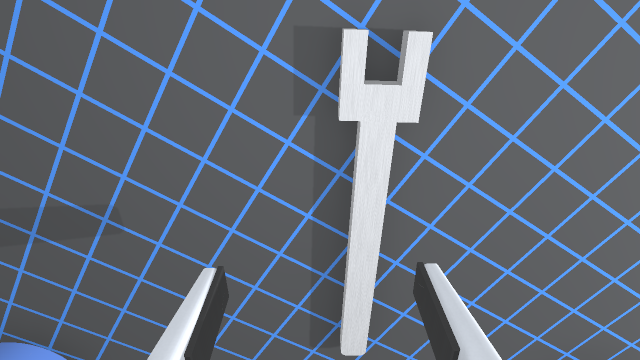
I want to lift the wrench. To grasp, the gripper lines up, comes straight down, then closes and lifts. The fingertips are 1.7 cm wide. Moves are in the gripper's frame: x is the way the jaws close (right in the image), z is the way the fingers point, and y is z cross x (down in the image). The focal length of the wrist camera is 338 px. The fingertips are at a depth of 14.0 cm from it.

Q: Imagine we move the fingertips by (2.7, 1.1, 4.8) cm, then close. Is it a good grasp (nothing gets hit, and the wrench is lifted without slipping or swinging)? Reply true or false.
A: false

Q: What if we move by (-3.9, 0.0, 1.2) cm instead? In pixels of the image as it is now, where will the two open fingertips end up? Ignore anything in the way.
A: (146, 263) and (320, 260)

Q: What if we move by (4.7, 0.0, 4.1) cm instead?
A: (335, 223) and (483, 220)

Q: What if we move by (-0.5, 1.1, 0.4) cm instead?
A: (220, 293) and (398, 290)

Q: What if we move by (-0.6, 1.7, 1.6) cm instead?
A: (226, 283) and (389, 280)

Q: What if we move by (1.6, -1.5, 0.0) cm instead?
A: (263, 250) and (460, 246)

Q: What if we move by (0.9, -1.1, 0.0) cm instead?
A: (245, 260) and (439, 256)

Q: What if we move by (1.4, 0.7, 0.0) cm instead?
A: (261, 292) and (444, 288)

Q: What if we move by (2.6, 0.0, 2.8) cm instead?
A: (293, 239) and (452, 236)
